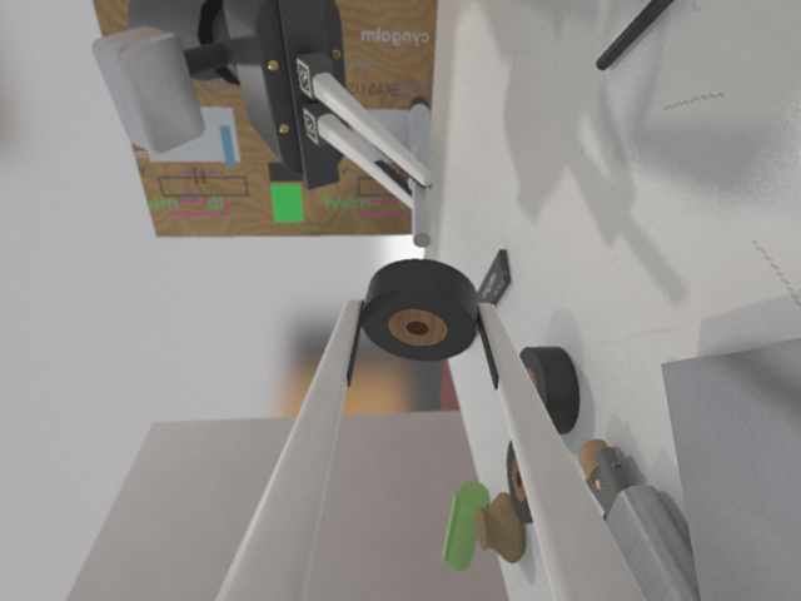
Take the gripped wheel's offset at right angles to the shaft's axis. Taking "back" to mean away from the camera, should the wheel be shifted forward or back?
forward
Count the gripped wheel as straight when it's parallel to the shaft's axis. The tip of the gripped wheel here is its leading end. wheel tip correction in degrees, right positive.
-7
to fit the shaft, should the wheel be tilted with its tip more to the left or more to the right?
left
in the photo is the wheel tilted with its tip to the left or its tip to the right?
right
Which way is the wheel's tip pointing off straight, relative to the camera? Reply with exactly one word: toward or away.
toward
